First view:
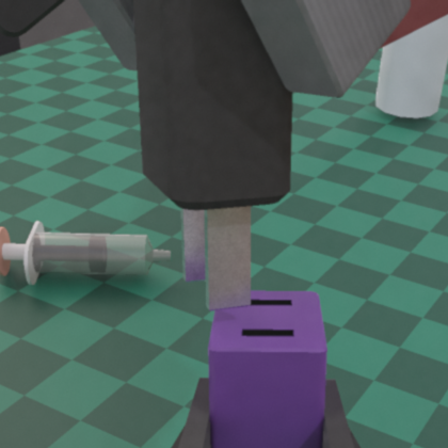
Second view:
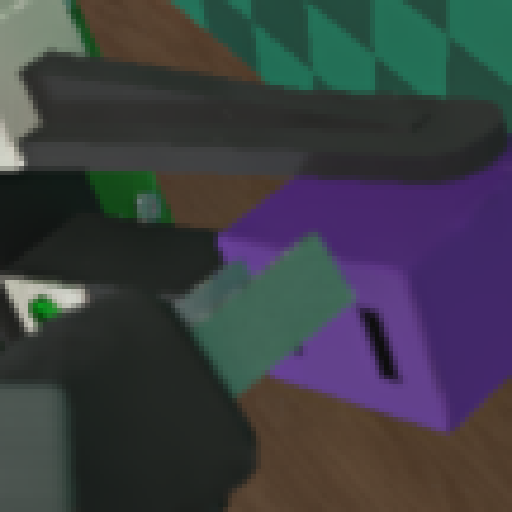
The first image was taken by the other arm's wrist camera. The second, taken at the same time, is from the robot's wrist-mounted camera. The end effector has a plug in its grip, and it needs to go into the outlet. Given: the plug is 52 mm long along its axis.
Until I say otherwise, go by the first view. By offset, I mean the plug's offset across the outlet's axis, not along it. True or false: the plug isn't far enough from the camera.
False

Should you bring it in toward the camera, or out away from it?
In toward the camera

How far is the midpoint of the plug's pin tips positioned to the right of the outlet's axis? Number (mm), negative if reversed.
-8.0

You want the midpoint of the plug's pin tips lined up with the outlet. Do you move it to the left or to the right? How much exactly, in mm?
8.0 mm right

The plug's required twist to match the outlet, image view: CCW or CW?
CW

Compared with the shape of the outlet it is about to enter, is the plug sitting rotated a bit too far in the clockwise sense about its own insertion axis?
No
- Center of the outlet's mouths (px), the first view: (268, 316)
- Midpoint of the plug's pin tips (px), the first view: (215, 293)
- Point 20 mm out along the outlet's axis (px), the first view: (269, 184)
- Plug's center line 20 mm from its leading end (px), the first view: (213, 159)
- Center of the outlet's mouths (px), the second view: (329, 331)
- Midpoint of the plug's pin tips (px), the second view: (295, 276)
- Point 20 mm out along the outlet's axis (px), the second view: (169, 463)
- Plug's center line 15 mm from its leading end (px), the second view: (167, 376)
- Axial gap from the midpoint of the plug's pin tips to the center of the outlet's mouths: 3.0 mm
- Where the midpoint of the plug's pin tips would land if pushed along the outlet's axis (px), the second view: (318, 258)
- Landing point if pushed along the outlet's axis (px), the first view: (215, 311)
